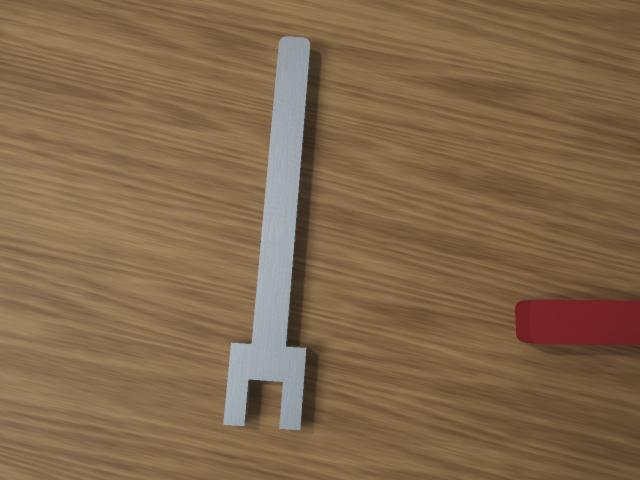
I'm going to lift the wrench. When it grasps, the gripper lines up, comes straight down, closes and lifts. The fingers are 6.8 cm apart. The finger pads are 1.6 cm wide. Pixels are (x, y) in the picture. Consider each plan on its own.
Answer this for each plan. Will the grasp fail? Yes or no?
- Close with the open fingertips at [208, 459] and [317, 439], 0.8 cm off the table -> Yes
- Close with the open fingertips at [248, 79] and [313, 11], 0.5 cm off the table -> Yes
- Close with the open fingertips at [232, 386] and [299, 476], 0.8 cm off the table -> Yes
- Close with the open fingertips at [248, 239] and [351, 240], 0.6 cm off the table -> No
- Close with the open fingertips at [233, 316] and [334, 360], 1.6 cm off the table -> Yes
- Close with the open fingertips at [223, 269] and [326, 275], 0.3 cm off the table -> No
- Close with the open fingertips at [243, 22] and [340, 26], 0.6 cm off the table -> Yes
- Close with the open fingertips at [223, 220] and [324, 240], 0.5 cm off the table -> No
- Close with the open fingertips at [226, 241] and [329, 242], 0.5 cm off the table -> No
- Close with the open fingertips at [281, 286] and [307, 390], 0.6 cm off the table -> Yes
